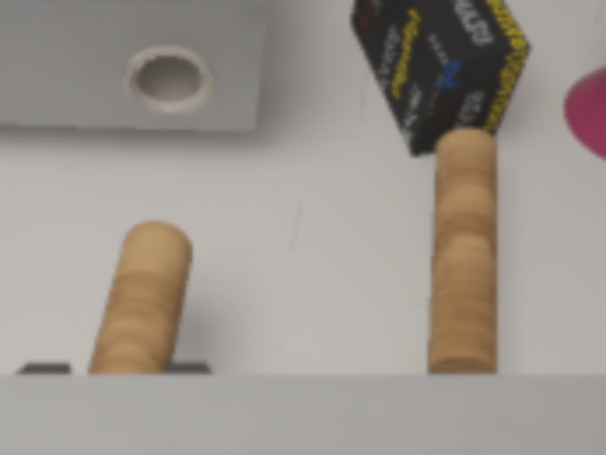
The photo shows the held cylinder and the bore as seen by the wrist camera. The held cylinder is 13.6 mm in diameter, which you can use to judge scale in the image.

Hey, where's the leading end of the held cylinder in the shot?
x=158, y=249

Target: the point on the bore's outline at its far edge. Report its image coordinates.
x=167, y=107

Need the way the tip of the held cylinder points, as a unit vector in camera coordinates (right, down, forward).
[0.14, -0.67, 0.73]

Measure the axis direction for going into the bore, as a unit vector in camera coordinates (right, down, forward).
[0.04, -0.85, 0.52]

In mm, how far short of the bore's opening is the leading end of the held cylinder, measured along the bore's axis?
43.3 mm

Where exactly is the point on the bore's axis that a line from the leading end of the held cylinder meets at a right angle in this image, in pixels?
x=160, y=251

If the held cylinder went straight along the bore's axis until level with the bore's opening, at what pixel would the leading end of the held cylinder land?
x=166, y=82

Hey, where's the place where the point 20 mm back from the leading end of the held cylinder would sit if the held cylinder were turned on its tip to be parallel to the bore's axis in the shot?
x=153, y=340

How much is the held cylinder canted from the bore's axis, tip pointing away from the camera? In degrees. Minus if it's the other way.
16.0

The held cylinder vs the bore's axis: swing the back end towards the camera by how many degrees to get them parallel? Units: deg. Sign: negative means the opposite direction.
-16.0

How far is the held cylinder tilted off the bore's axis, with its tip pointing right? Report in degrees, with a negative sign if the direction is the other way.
6.4

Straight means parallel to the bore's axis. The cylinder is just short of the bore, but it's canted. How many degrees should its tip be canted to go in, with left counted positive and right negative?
+6.4°
